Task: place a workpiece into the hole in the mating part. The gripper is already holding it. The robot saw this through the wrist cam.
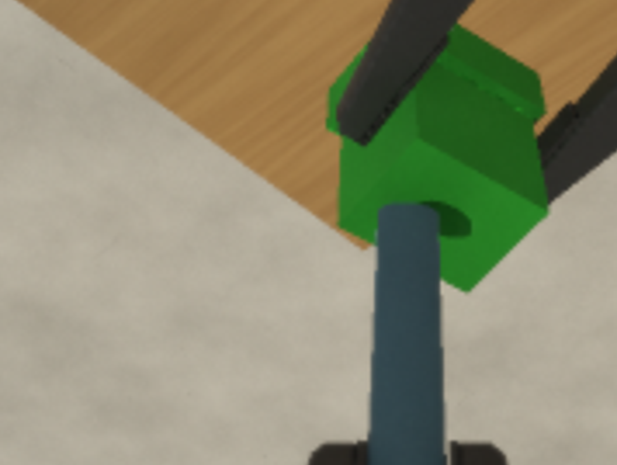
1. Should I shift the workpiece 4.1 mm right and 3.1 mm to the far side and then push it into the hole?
No. Tilt the workpiece's rear end 3.8° to the far side, pivoting on its tip. Roll it 30.5° clockwise, as seen from its rear end. Then make that move, and slide it straight in.
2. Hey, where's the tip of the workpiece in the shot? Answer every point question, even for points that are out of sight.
[408, 212]
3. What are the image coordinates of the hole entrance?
[443, 219]
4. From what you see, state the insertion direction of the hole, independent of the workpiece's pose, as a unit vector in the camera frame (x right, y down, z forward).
[-0.04, -0.51, 0.86]
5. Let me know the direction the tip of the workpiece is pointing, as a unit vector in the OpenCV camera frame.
[-0.02, -0.45, 0.89]
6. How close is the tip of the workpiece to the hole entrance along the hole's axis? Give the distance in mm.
1.9 mm
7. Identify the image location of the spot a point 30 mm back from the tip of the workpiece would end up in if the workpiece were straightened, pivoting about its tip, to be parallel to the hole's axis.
[415, 429]
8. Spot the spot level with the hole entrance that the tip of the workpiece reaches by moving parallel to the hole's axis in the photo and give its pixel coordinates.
[407, 201]
